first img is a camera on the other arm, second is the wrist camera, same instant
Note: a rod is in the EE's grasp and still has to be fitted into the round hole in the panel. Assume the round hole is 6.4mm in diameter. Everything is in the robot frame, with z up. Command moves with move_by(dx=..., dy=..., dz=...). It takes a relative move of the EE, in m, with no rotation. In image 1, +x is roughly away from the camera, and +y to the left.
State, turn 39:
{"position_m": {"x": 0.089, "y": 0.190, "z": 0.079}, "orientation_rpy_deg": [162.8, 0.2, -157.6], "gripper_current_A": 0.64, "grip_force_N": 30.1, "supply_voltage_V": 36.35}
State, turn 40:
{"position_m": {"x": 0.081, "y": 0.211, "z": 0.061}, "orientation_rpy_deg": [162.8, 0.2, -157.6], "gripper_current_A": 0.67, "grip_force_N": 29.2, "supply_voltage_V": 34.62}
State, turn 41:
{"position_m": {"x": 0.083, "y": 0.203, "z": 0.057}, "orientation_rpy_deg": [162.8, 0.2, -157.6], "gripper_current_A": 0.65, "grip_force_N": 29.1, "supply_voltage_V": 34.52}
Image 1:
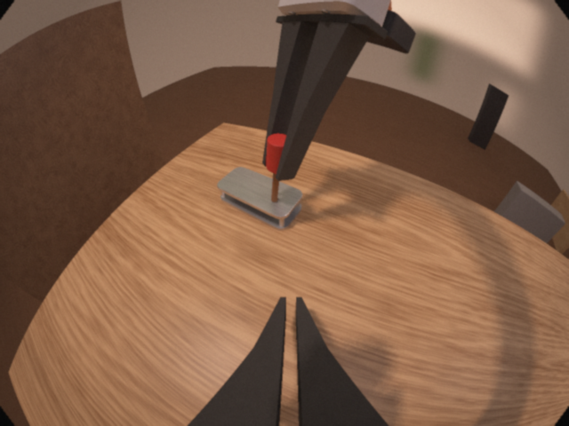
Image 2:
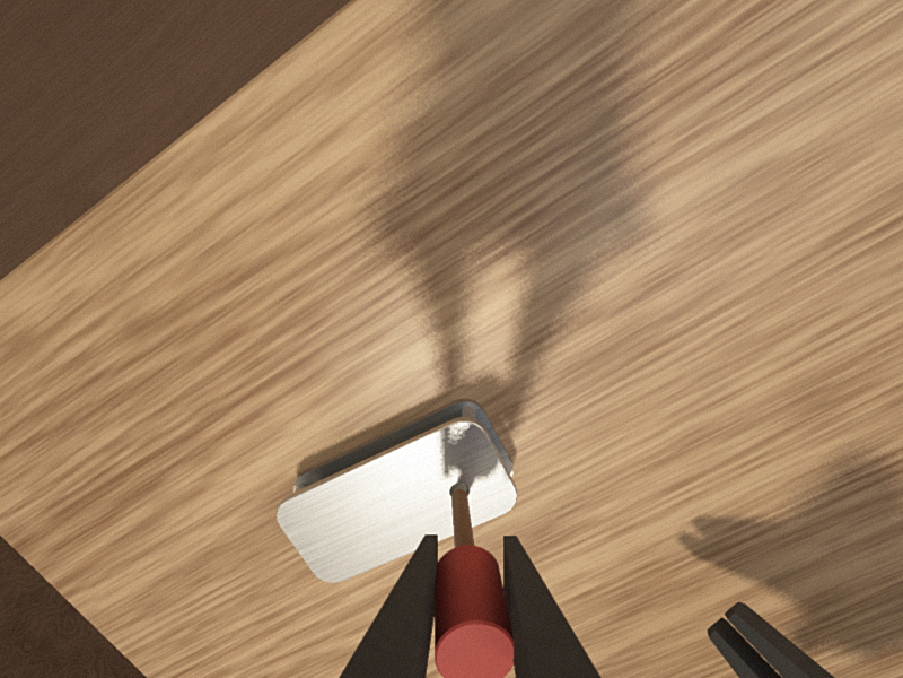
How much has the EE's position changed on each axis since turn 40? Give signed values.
{"x": 0.002, "y": -0.008, "z": -0.004}

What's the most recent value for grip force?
29.1 N

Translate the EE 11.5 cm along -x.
move_by(dx=-0.115, dy=0.000, dz=0.000)
